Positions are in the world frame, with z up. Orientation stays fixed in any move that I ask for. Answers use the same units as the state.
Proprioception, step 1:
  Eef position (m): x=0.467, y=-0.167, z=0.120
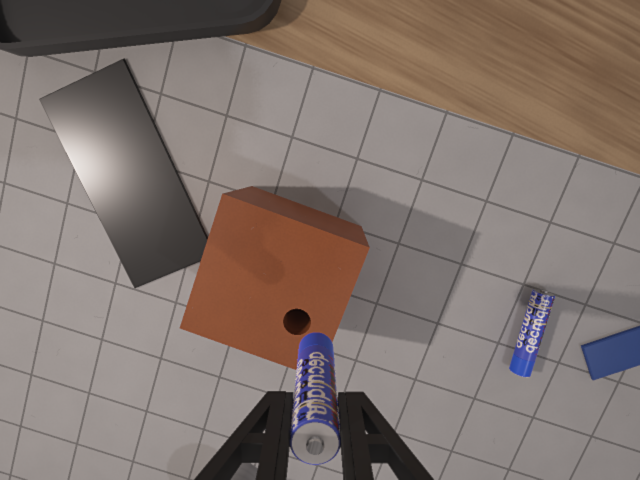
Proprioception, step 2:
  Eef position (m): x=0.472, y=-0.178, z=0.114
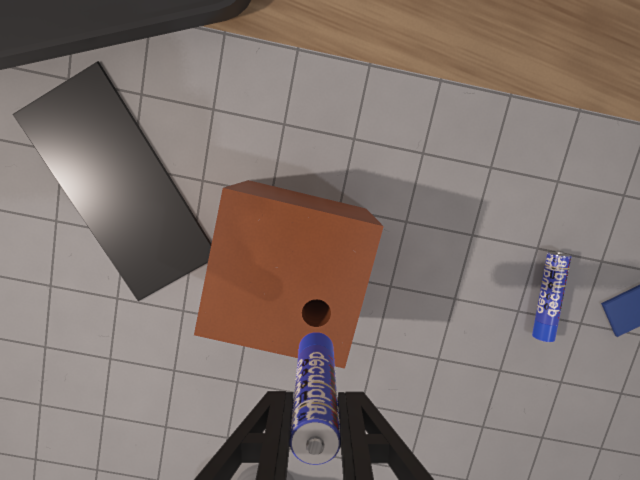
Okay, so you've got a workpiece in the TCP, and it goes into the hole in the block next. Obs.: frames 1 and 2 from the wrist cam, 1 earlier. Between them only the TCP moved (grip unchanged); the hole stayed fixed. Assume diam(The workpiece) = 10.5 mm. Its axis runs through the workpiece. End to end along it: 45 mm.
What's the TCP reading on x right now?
0.472

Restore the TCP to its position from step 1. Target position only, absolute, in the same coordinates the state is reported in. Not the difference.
x=0.467, y=-0.167, z=0.120

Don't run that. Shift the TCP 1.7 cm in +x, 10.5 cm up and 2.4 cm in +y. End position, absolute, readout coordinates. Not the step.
x=0.489, y=-0.154, z=0.219
